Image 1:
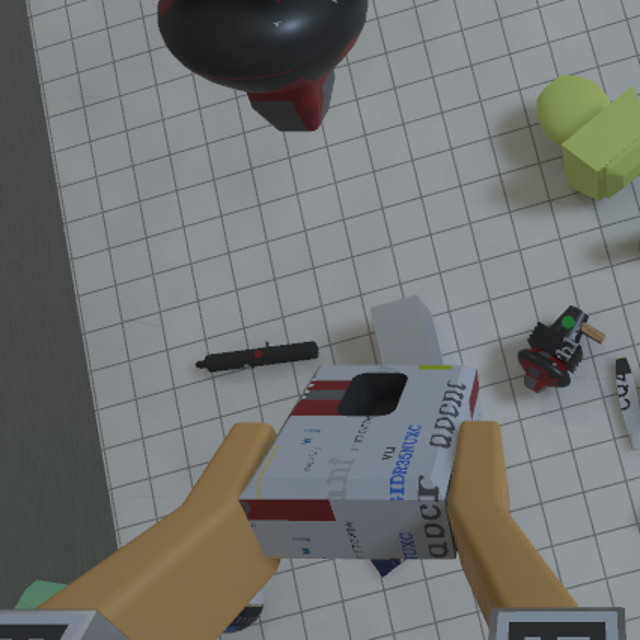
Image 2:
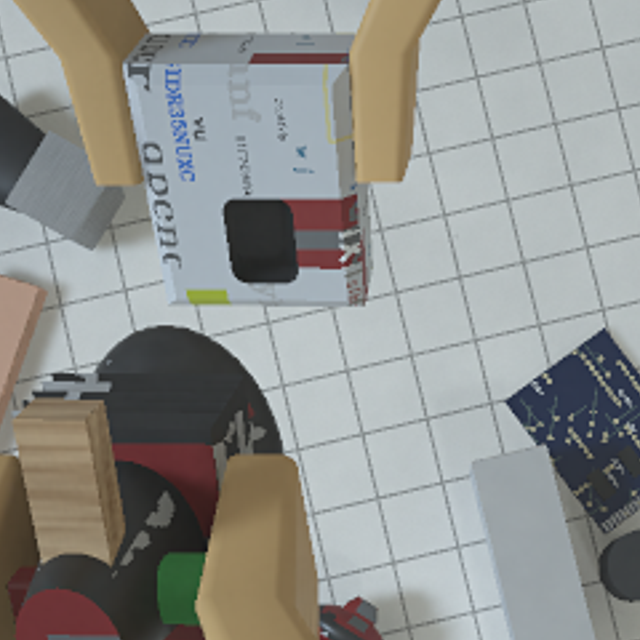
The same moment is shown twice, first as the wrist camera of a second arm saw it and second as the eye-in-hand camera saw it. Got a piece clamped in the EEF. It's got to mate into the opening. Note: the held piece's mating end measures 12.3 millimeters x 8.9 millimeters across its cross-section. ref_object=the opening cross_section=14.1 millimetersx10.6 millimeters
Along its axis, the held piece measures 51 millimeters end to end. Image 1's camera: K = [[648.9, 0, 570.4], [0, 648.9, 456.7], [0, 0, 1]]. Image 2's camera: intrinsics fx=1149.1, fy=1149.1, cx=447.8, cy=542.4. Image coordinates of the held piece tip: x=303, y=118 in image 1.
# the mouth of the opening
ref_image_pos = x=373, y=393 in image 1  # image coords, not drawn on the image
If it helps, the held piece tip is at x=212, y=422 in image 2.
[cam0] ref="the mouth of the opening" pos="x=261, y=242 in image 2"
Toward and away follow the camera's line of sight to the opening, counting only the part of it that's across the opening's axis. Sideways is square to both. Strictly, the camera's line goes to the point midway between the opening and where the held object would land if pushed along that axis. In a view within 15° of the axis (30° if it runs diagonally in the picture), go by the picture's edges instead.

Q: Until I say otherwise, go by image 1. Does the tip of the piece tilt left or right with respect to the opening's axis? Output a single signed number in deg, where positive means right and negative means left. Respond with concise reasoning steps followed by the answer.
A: Tip at x=303, y=118
10 mm back along its center line: x=279, y=39
If it were straight, that would be at x=282, y=35
The difference has a component of 4.7 px left
At about 8.05 px/mm, that's 4.7 / 8.05 = 0.6 mm
Its tail end leans asin(0.6 / 10) = 3° that way, so its tip points right
Answer: 3
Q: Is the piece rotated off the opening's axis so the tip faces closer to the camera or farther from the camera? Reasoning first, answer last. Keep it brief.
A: Tip at x=303, y=118
10 mm back along its center line: x=279, y=39
If it were straight, that would be at x=282, y=35
The difference has a component of 1.8 px closer to the camera
At about 0.96 px/mm, that's 1.8 / 0.96 = 1.9 mm
Its tail end leans asin(1.9 / 10) = 11° that way, so its tip points farther from the camera
Answer: Farther
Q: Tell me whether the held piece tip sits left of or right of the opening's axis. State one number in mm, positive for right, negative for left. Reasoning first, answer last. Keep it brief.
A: Tip at x=303, y=118, opening at x=373, y=393
Gap along the axis ≈ 45.0 mm
Pushed straight in, it lands at x=370, y=385
Its miss has a component of 1.2 px left
Scale that way ≈ 5.62 px/mm
Offset = 1.2 / 5.62 = 0.2 mm
Answer: -0.2
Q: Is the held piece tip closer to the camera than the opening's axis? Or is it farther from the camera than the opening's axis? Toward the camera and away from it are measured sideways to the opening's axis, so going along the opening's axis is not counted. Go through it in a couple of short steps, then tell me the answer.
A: Image 1: tip at x=303, y=118, opening at x=373, y=393
Image 2: tip at x=212, y=422, opening at x=261, y=242
Let g be the gap along the axis, d the offset away from image 1's camera, and s the offset to the right in image 1
s ≈ -0.2 mm
In image 1 it looks 39.7 mm out along the axis: 0.85 g + 0.53 d = 39.7
In image 2 it looks 2.3 mm across the axis (right is positive): 0.74 d - 0.68 s = 2.3
Solving: g = 44.9 mm, d = 2.9 mm
Answer: Farther
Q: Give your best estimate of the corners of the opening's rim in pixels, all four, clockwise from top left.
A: x=355, y=372, x=410, y=372, x=393, y=416, x=332, y=416
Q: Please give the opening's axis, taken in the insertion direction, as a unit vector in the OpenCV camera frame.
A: [0.01, 0.77, 0.64]
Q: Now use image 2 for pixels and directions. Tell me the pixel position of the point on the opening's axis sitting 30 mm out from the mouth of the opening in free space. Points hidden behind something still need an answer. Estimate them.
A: x=222, y=342
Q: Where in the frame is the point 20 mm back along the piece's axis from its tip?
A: x=167, y=493
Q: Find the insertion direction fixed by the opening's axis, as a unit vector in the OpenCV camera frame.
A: [0.05, -0.65, 0.76]
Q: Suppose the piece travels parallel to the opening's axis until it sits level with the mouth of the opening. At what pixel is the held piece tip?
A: x=271, y=258
